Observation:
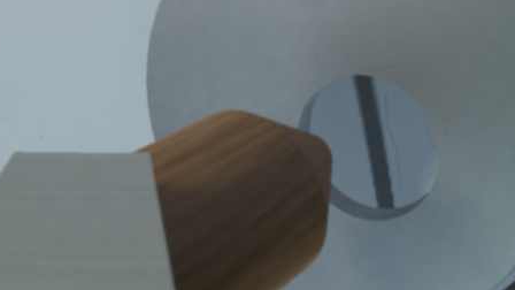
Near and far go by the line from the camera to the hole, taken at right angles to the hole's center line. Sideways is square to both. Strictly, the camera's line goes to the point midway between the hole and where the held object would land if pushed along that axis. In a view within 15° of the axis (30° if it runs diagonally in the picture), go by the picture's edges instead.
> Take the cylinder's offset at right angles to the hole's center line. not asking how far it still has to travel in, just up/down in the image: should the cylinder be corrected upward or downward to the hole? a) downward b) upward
a

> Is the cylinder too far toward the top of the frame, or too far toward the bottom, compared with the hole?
Too far toward the top

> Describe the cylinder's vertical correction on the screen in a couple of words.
Move it down

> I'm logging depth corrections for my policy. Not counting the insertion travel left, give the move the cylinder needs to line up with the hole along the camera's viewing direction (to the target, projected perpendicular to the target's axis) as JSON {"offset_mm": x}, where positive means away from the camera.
{"offset_mm": -1.1}

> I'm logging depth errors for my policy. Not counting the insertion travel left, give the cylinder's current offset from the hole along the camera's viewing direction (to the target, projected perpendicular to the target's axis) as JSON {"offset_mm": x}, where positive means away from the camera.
{"offset_mm": 1.1}

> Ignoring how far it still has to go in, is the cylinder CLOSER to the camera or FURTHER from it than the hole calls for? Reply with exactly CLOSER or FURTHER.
FURTHER

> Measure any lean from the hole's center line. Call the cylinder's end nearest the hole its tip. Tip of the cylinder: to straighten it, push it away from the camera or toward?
Away

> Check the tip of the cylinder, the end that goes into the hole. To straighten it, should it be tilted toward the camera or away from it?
Away from it

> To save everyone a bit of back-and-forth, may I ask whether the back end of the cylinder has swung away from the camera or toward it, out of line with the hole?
Away
